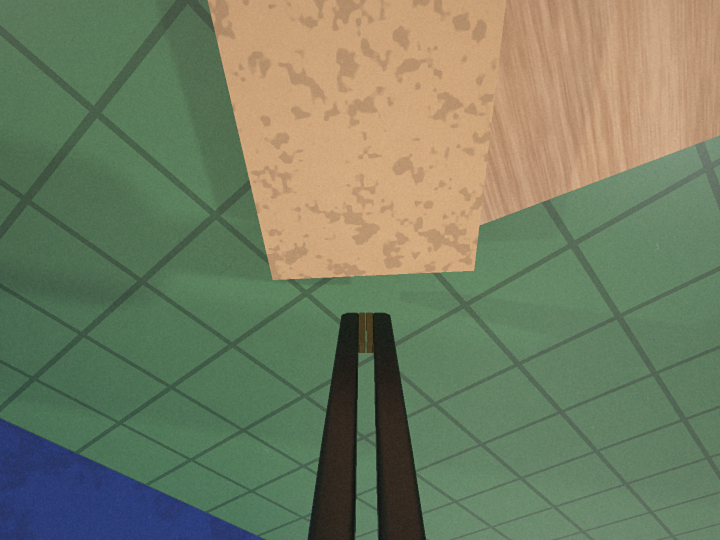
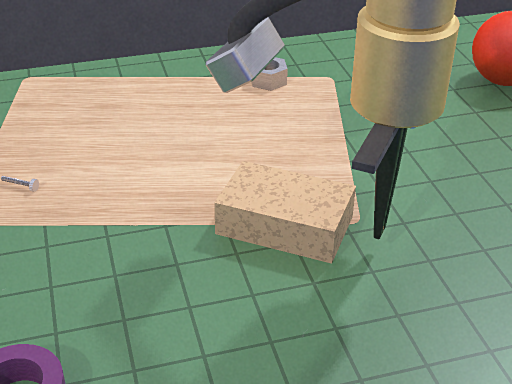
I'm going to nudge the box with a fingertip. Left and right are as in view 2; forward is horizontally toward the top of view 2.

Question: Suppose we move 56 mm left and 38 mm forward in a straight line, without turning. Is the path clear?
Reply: No
